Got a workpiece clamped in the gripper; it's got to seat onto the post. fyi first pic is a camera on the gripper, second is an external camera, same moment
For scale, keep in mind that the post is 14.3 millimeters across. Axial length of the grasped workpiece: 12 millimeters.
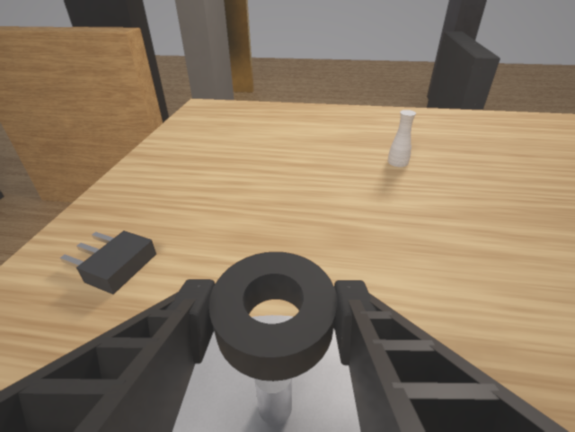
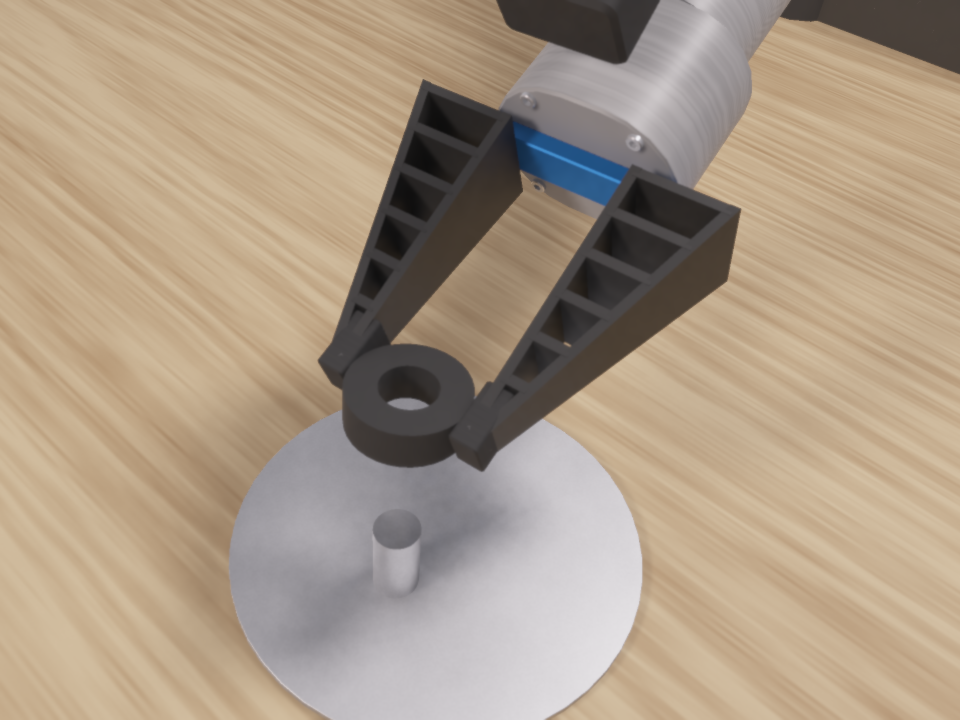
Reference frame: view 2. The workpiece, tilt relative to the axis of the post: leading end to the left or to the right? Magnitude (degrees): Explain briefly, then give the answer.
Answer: Leading end at (406, 419)
10 mm back along its center line: (408, 393)
If it were straight, that would be at (407, 394)
The difference has a component of 1.0 px to the right
At about 3.86 px/mm, that's 1.0 / 3.86 = 0.3 mm
Its rear end leans asin(0.3 / 10) = 2° that way, so its leading end points to the left
So: 2° left
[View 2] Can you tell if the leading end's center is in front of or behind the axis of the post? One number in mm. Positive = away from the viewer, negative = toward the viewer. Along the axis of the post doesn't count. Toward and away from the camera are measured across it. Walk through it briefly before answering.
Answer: View 2: leading end at (406, 419), post at (397, 528)
View 1: leading end at (274, 322), post at (272, 374)
Let g be the gap along the axis, d the offset away from view 2's camera, and s the offset to the right in view 2
s ≈ 1.9 mm
In view 2 it looks 28.7 mm out along the axis: 0.57 g + 0.82 d - 0.01 s = 28.7
In view 1 it looks 13.6 mm out along the axis: 0.48 g - 0.76 d - 0.44 s = 13.6
Solving: g = 40.7 mm, d = 6.7 mm
So: +6.7
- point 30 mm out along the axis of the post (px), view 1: (269, 326)
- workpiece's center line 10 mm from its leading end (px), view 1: (273, 301)
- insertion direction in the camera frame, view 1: [0.01, 0.80, 0.60]
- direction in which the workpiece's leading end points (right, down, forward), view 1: [0.01, 0.77, 0.64]
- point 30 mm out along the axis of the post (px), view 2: (398, 464)
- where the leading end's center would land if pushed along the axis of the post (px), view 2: (404, 510)
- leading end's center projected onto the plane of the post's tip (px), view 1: (278, 391)
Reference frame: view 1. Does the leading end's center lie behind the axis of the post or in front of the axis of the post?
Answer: in front
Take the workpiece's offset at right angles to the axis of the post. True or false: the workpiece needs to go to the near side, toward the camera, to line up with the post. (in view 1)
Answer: False
